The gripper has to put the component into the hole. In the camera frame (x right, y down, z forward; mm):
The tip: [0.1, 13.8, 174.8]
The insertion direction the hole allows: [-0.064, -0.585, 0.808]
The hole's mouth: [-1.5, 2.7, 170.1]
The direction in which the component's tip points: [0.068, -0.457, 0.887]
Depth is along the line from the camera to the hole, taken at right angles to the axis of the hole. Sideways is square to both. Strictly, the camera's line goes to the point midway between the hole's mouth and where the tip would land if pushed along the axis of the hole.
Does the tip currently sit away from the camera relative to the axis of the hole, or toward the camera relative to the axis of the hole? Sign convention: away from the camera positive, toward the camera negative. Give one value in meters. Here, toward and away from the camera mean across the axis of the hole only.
0.0118
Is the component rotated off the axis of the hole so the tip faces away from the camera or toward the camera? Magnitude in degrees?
Away, 9 deg
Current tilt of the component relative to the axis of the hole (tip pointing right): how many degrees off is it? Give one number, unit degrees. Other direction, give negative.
7
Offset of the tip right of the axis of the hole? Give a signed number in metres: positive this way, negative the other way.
0.0006
